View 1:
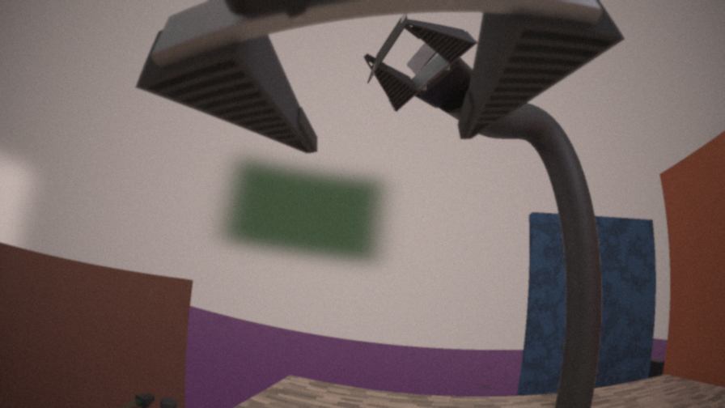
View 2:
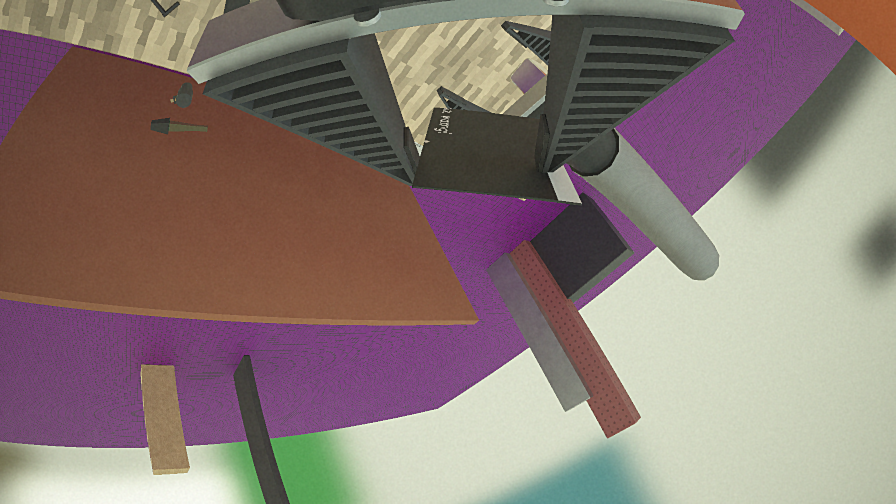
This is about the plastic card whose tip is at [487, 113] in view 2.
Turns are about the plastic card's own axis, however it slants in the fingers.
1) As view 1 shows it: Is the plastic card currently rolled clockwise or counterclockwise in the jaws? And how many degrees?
counterclockwise, 12°
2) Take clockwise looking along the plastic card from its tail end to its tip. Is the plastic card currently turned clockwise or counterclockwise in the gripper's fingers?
clockwise
